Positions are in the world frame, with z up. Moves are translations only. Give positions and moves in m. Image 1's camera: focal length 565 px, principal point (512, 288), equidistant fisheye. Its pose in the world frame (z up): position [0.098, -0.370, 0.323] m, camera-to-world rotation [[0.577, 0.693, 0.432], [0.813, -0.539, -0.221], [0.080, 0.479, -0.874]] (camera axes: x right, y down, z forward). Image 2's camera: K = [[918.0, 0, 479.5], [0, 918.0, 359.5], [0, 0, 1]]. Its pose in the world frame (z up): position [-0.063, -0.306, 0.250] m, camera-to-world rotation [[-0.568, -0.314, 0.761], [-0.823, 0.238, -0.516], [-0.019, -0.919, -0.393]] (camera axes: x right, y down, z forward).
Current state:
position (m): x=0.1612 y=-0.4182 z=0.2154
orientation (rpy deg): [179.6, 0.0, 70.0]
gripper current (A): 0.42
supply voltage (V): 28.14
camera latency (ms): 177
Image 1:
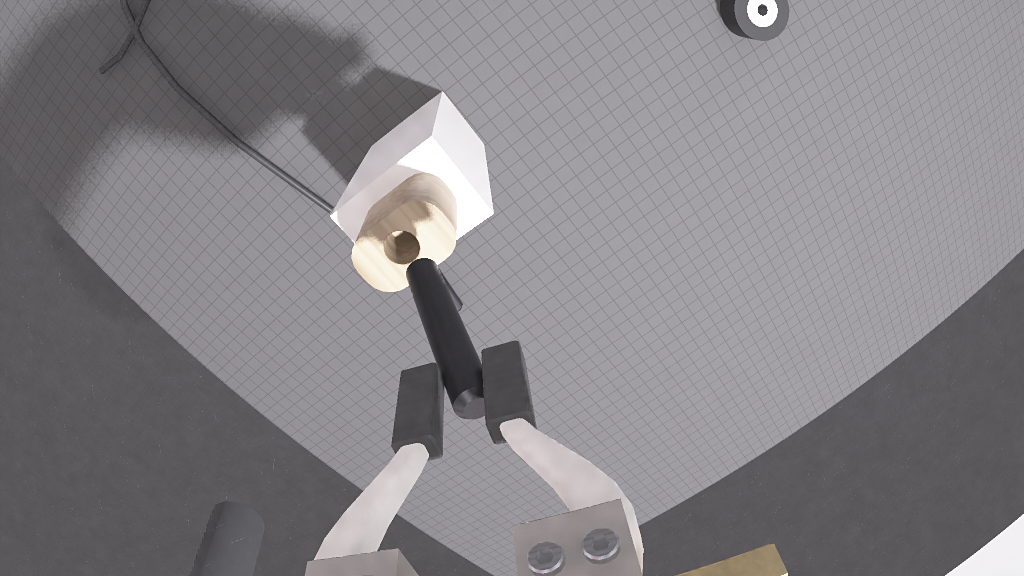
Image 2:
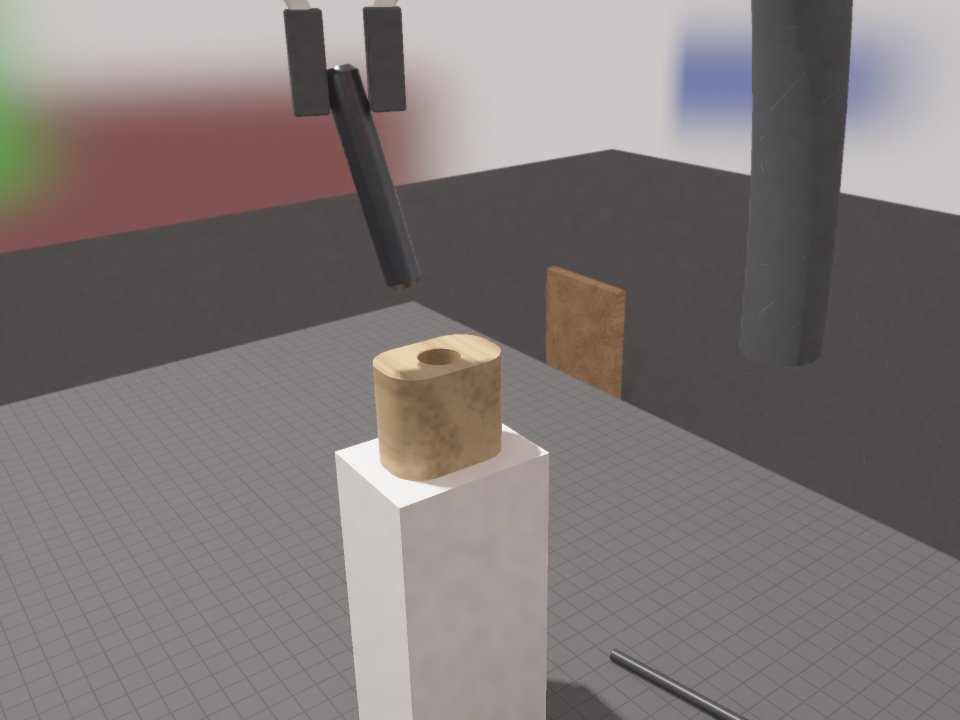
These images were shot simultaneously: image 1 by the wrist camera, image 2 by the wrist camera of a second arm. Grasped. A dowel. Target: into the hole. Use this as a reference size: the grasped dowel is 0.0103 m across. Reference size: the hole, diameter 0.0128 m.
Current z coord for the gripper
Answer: 0.2154 m

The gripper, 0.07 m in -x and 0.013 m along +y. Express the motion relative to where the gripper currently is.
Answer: x=-0.0700 y=0.0130 z=0.0000

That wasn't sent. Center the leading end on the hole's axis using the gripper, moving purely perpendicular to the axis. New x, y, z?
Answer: x=0.1586 y=-0.4267 z=0.2154

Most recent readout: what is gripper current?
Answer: 0.42 A
